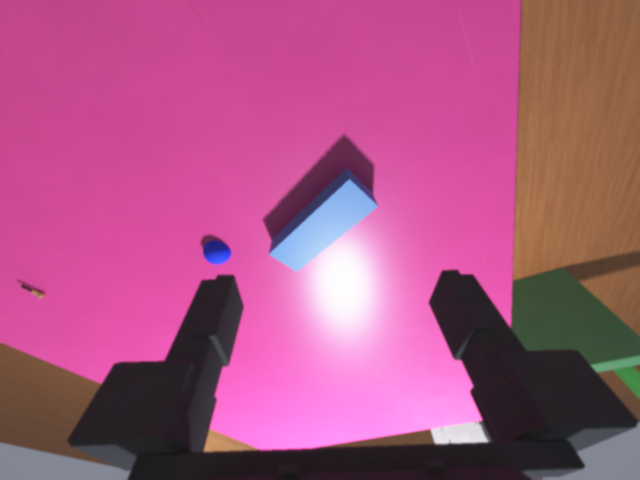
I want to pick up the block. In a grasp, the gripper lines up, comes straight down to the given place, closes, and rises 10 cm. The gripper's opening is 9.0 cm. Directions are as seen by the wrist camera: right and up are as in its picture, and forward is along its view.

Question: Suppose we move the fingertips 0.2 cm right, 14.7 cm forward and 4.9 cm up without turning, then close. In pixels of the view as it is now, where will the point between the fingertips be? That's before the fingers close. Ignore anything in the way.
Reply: (330, 215)

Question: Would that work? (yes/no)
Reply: yes
